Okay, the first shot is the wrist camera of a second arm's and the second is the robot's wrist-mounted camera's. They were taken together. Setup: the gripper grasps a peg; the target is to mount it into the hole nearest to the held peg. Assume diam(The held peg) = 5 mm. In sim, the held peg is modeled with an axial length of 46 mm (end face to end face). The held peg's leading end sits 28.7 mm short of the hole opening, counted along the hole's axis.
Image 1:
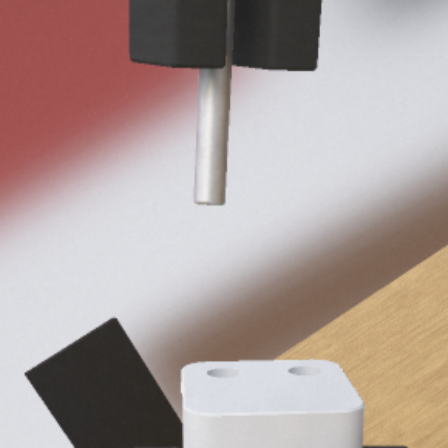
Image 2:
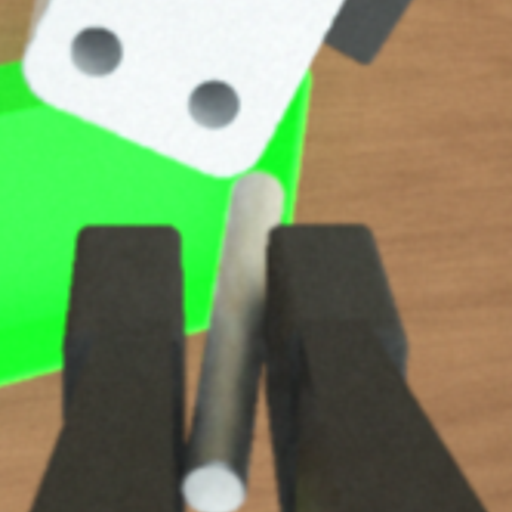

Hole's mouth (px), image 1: [223, 372]
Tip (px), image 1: [209, 204]
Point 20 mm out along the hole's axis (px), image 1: [222, 256]
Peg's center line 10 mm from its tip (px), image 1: [212, 138]
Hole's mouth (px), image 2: [213, 105]
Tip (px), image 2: [257, 193]
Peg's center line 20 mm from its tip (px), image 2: [240, 305]
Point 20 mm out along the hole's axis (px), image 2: [219, 176]
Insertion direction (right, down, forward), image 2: [-0.03, -0.43, 0.90]
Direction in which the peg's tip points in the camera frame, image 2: [0.09, -0.50, 0.86]
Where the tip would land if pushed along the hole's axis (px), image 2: [244, 88]
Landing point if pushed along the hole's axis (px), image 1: [211, 378]
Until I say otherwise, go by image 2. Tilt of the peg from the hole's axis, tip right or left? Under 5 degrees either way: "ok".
Right
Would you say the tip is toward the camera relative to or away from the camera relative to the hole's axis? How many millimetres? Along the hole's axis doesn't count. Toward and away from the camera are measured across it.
2 mm toward
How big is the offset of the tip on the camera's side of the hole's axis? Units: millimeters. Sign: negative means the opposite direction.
2
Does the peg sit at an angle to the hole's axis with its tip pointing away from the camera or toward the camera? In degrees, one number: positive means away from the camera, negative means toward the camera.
-4
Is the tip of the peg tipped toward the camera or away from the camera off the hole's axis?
Toward
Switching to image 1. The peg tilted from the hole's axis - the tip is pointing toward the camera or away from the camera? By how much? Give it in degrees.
8 degrees toward
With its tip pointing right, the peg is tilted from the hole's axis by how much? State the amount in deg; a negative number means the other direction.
-4
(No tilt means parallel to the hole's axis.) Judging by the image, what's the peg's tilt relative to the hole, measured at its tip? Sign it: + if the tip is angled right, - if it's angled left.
-4°
